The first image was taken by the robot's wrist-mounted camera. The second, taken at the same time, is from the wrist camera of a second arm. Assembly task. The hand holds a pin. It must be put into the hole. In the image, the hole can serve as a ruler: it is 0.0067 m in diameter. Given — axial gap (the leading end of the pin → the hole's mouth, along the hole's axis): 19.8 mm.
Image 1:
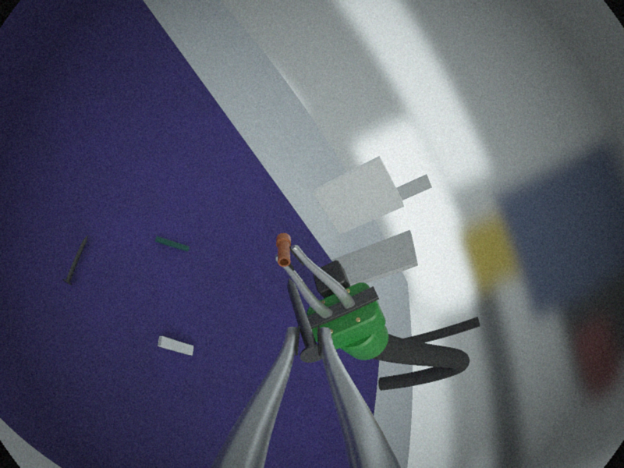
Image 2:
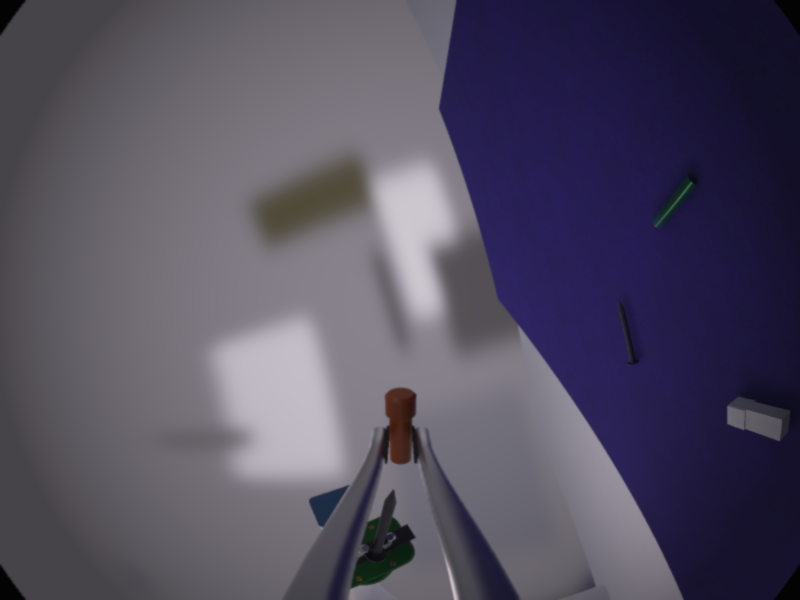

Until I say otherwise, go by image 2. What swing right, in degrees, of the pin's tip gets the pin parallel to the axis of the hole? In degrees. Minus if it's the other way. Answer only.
-10
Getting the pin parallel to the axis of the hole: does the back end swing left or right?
Right
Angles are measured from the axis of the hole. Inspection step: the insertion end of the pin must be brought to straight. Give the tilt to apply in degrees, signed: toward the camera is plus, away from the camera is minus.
-2°
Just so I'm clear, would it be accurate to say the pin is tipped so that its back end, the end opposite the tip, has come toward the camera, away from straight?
No
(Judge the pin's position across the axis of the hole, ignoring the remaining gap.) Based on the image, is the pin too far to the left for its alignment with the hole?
Yes
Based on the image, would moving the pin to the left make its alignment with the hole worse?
Yes
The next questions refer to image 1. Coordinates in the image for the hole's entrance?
[284, 262]
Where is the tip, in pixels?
[289, 278]
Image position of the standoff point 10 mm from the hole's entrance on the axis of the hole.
[284, 270]
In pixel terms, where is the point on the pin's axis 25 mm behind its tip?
[296, 303]
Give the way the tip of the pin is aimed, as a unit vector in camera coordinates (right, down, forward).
[-0.26, -0.41, 0.88]
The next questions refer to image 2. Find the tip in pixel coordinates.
[393, 489]
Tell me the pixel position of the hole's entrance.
[400, 458]
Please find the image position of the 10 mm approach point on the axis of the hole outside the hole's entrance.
[400, 474]
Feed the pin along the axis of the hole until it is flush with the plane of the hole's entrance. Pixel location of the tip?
[393, 459]
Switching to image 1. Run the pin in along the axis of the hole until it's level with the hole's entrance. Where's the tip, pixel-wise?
[288, 260]
